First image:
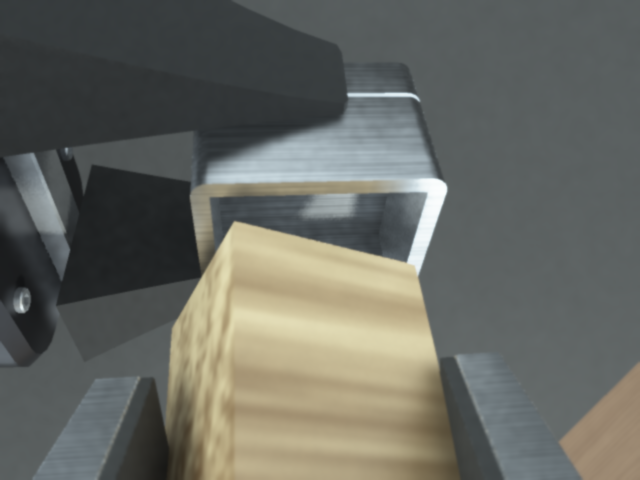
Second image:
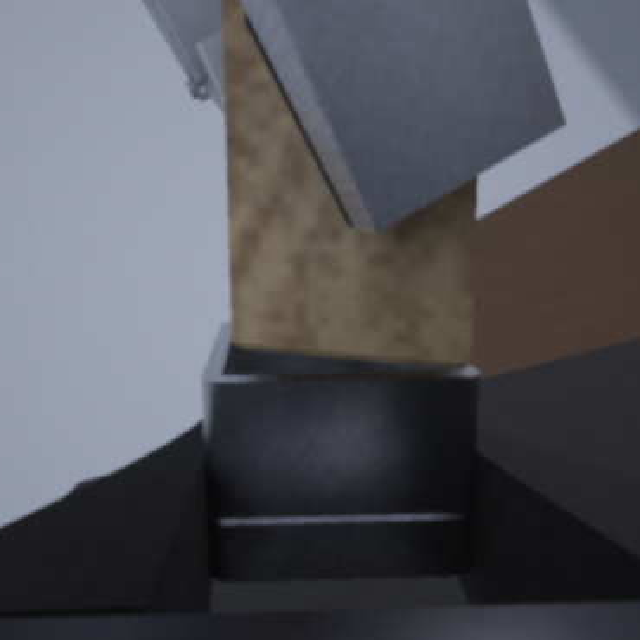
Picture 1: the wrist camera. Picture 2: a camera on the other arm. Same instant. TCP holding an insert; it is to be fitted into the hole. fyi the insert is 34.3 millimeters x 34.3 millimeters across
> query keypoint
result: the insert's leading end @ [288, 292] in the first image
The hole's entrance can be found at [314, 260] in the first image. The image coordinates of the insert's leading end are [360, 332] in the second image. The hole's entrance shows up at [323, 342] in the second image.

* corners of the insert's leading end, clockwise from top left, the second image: [241, 348], [302, 311], [457, 320], [460, 369]
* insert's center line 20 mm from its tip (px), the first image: [295, 392]
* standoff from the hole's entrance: 2.9 mm

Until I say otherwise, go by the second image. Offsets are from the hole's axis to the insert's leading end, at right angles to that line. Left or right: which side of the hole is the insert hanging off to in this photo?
right

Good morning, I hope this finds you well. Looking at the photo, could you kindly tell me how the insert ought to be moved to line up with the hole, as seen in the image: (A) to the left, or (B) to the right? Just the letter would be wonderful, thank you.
A
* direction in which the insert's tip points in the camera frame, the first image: [-0.09, -0.78, 0.62]

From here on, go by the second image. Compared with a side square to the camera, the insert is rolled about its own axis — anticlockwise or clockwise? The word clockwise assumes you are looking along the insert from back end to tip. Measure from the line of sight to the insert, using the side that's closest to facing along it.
clockwise

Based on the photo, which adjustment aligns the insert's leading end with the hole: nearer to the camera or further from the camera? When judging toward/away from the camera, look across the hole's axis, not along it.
further

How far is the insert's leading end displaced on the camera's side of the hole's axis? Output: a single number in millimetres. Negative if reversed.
3.7
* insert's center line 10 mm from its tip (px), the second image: [361, 277]
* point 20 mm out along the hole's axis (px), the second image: [323, 236]
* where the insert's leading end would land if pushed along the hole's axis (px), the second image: [360, 348]
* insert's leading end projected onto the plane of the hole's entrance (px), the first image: [287, 280]

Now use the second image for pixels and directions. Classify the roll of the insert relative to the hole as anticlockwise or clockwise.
clockwise
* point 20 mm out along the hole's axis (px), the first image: [325, 358]

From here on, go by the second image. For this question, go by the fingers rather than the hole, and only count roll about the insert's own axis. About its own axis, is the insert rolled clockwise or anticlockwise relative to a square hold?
clockwise
